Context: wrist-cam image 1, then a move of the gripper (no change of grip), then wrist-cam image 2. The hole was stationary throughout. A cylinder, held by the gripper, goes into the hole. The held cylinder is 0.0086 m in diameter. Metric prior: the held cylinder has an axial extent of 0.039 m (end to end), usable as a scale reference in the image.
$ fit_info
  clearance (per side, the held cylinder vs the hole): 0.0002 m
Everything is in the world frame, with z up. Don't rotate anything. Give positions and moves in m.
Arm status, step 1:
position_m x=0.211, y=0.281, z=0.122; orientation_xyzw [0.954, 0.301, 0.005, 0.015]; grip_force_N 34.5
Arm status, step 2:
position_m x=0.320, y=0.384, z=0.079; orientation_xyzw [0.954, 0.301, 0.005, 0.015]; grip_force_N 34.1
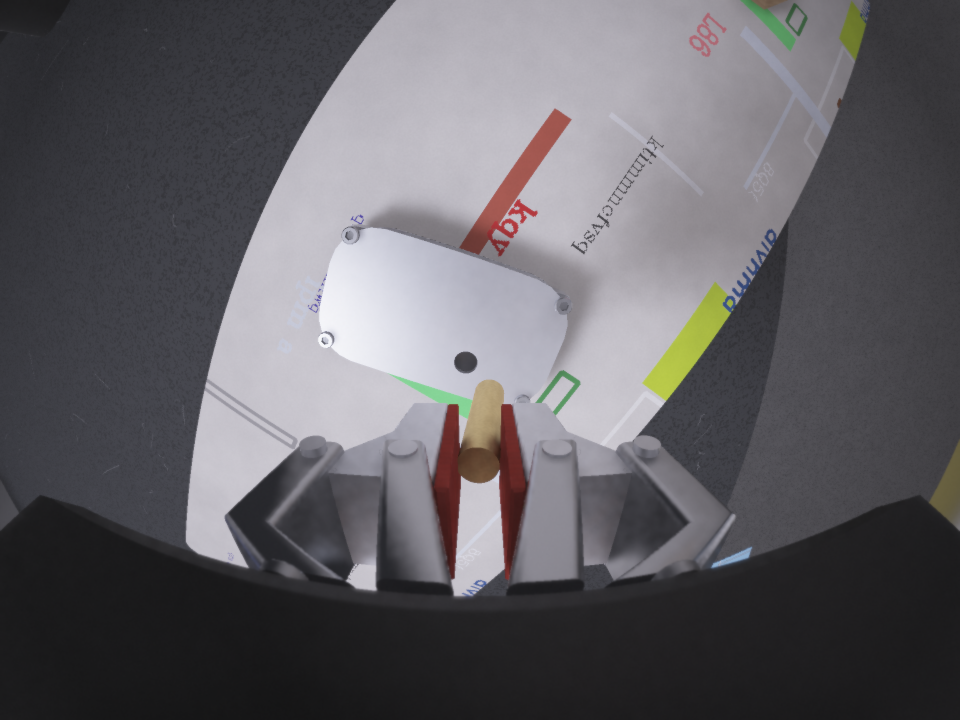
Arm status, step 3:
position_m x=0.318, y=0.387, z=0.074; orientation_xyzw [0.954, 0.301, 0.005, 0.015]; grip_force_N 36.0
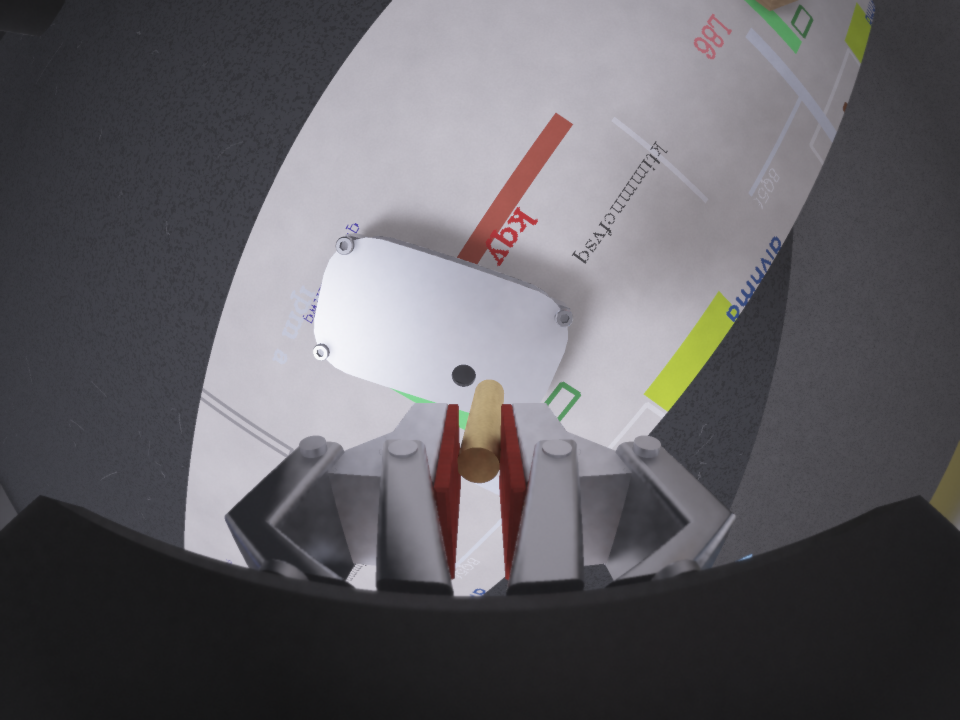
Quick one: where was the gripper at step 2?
x=0.320, y=0.384, z=0.079

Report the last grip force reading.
36.0 N

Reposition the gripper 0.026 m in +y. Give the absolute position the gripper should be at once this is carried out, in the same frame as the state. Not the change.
x=0.318, y=0.413, z=0.074
